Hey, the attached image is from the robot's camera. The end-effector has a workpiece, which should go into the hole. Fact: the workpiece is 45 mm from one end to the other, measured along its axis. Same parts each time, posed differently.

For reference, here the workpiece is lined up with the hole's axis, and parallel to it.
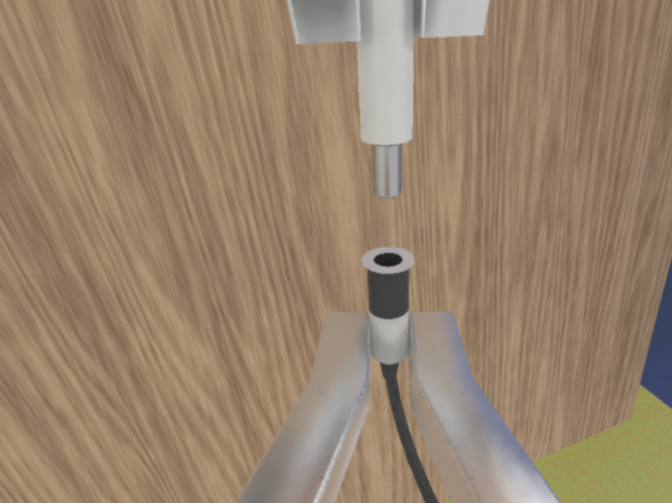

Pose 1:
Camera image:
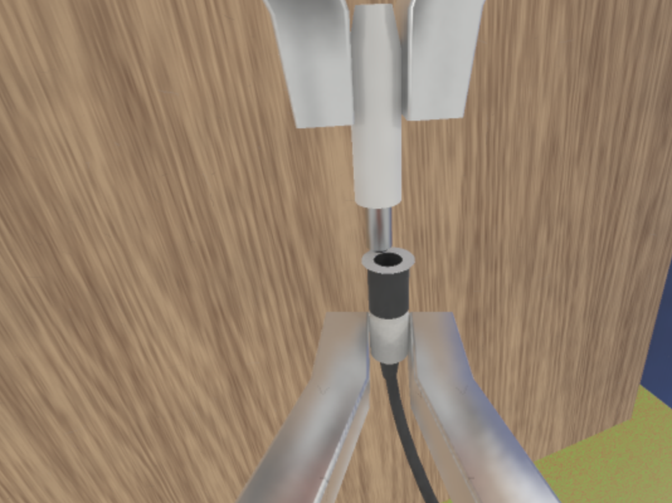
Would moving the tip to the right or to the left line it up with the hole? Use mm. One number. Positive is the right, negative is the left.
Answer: 2
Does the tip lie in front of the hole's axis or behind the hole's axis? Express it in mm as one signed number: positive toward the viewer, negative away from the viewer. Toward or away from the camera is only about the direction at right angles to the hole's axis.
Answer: -3
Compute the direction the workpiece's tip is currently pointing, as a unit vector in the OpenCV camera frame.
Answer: [0.03, 0.86, 0.51]

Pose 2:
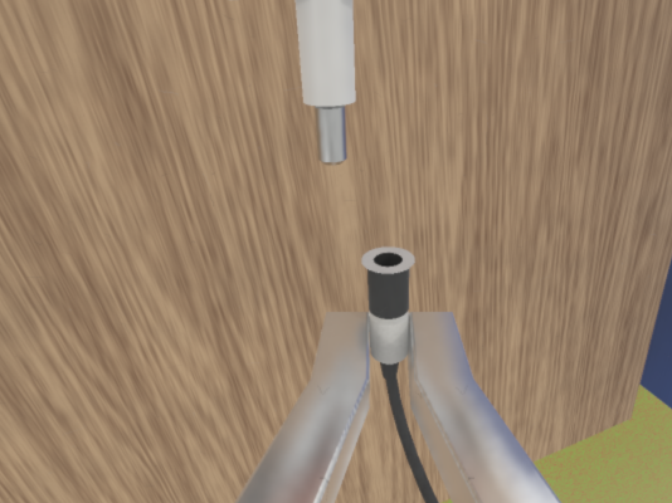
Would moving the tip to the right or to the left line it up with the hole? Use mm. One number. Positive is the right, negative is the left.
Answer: 10
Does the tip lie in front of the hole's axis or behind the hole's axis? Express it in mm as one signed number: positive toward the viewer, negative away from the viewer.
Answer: -2
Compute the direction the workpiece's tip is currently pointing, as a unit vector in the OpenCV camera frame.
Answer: [0.02, 0.87, 0.49]

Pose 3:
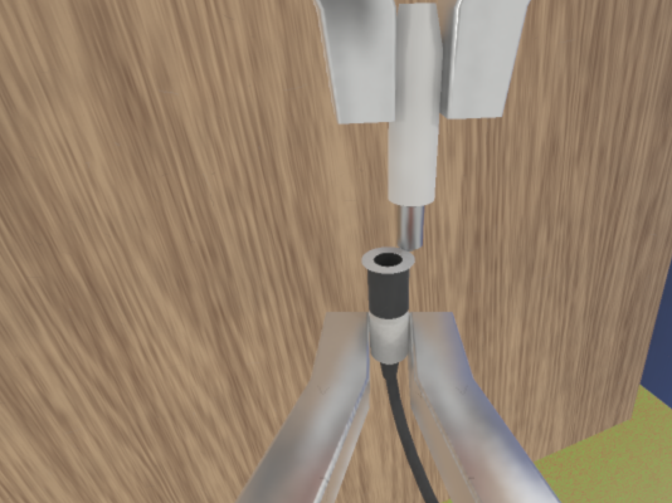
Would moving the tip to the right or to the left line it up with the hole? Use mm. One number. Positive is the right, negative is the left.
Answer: -4
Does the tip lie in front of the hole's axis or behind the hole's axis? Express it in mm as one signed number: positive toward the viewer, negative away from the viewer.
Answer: -3
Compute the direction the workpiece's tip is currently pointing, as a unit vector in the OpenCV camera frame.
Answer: [0.02, 0.87, 0.49]

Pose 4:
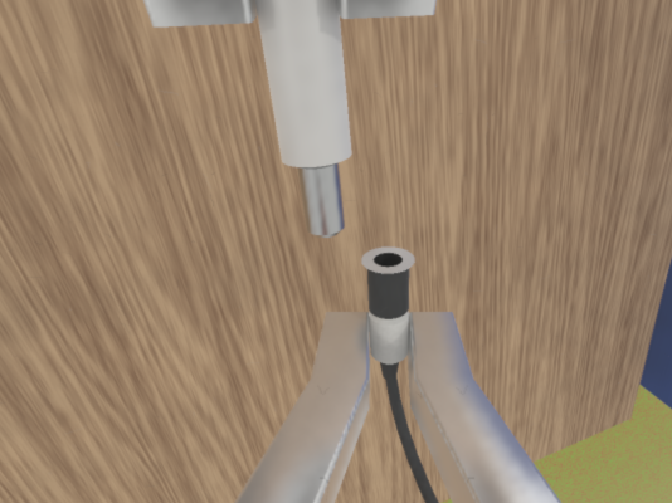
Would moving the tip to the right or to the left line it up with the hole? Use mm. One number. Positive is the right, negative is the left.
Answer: 10
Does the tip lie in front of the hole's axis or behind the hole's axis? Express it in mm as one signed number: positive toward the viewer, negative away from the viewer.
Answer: 23
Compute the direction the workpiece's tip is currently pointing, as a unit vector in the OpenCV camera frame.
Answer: [0.07, 0.86, 0.50]

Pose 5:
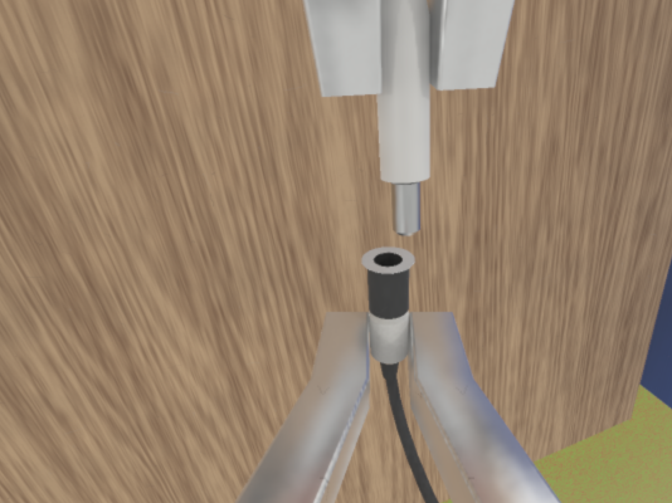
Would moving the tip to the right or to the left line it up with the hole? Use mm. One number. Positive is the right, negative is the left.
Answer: -4
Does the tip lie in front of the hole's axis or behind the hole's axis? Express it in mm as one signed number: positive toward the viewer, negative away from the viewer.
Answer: 1
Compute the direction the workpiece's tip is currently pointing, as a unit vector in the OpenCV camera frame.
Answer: [0.06, 0.91, 0.40]

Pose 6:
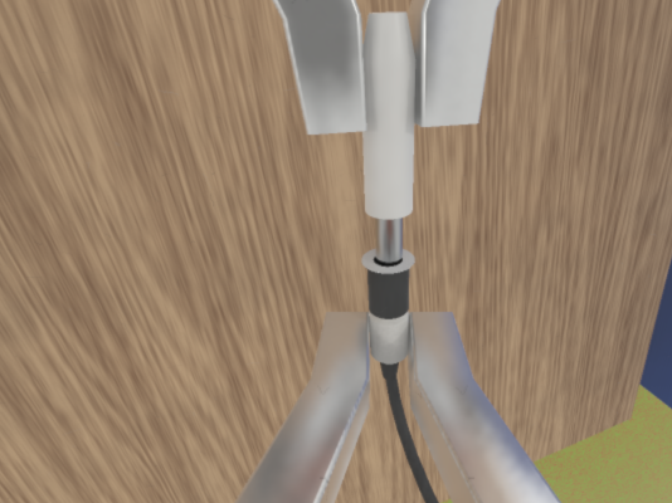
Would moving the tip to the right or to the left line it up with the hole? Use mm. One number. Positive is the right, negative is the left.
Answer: 0
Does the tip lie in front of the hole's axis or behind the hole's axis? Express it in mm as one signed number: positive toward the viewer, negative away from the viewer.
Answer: 0
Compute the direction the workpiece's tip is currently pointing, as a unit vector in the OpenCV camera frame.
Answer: [0.03, 0.86, 0.50]

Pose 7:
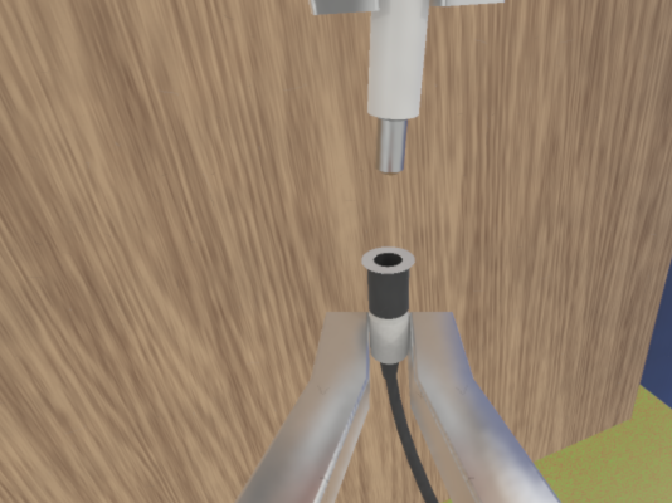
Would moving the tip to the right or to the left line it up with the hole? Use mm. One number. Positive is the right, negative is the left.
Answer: 0
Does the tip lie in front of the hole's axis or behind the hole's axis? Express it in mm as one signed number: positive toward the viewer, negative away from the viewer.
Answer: -2
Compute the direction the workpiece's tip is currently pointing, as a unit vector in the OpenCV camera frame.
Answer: [-0.04, 0.85, 0.53]
